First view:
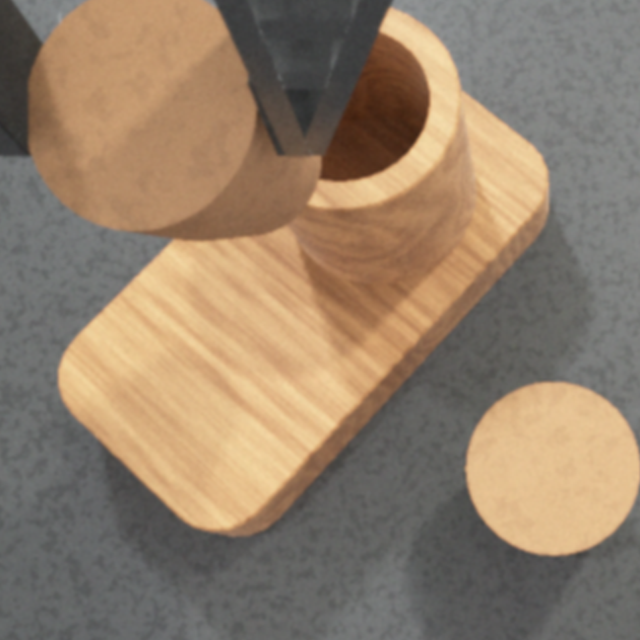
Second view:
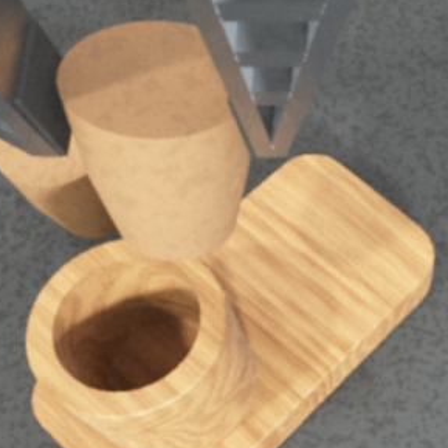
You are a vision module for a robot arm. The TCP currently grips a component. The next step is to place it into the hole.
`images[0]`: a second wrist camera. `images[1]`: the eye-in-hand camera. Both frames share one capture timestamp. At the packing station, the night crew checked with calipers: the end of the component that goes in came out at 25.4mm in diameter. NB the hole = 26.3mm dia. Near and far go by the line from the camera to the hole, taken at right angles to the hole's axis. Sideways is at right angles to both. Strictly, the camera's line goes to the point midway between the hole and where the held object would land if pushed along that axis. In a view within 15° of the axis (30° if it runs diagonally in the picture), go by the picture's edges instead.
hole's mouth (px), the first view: (344, 102)
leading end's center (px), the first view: (251, 164)
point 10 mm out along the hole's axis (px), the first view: (331, 68)
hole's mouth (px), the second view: (127, 322)
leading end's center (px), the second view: (178, 217)
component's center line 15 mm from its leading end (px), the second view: (169, 152)
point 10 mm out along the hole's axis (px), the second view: (108, 300)
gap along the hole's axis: 11.7 mm
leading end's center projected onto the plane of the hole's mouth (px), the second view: (193, 248)
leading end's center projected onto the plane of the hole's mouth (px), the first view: (273, 197)
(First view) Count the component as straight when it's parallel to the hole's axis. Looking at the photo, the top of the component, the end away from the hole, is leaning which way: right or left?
left
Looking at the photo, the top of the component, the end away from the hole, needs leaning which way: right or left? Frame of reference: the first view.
right
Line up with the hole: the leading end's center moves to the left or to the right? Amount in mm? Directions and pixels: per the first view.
16.0 mm right
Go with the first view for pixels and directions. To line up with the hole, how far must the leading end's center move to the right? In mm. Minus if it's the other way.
16.0
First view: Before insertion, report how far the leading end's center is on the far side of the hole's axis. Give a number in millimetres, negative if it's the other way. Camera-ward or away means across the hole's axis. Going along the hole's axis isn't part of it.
-9.0
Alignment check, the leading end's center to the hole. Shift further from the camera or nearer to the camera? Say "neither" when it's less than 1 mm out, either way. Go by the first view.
further
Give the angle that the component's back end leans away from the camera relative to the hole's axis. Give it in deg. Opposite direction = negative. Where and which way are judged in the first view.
-8.5
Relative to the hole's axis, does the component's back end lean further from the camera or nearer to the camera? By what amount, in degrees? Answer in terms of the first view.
8.5° nearer
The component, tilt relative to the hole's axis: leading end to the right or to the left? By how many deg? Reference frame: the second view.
6.6° left
